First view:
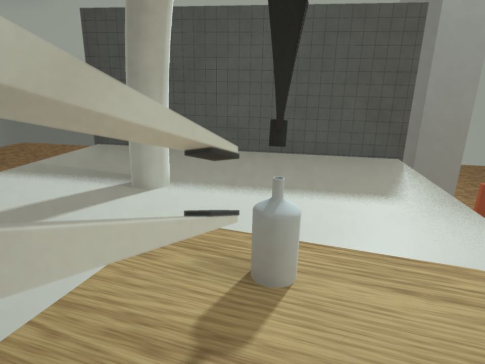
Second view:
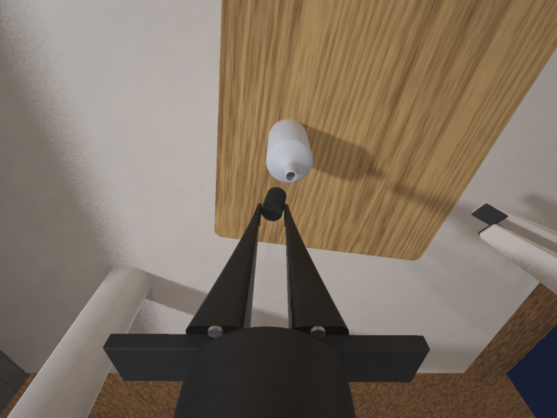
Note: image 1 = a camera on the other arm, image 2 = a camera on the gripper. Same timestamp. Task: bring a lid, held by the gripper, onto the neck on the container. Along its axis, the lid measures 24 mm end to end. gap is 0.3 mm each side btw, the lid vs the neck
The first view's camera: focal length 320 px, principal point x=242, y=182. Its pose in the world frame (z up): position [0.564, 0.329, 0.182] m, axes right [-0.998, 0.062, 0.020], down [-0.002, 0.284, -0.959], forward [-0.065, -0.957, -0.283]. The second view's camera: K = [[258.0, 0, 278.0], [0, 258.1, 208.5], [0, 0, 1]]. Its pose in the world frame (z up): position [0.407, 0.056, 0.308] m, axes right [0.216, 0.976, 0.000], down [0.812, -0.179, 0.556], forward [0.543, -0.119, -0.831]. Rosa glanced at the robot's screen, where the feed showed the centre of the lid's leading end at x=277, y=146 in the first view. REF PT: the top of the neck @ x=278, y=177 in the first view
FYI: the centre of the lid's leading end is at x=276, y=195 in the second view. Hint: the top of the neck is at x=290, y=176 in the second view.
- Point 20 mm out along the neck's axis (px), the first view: x=279, y=156
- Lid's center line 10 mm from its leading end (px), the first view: x=278, y=135
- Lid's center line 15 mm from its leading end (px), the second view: x=273, y=205
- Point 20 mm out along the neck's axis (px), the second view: x=291, y=187
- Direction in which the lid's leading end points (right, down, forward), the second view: [0.15, -0.54, 0.83]
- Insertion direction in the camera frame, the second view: [0.00, -0.56, 0.83]
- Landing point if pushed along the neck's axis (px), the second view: x=276, y=180
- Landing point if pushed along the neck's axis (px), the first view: x=275, y=174
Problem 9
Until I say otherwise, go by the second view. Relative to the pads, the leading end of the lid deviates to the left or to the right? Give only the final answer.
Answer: Right
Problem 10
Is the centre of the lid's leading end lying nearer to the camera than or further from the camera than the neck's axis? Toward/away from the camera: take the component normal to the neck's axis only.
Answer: Further
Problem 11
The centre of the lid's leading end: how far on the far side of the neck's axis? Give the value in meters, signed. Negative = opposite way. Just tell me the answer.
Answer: 0.003
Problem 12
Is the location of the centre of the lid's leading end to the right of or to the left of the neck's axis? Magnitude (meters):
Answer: Left, 0.013 m
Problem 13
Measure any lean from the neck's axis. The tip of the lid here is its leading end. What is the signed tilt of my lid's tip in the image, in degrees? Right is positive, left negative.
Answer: 8.4°
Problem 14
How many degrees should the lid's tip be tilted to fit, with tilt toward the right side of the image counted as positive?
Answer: -8.4°
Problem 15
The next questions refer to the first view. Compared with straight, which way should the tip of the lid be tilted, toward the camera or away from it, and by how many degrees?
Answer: Away from the camera, 8.4°
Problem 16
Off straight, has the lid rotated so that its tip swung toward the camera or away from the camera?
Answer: Toward the camera
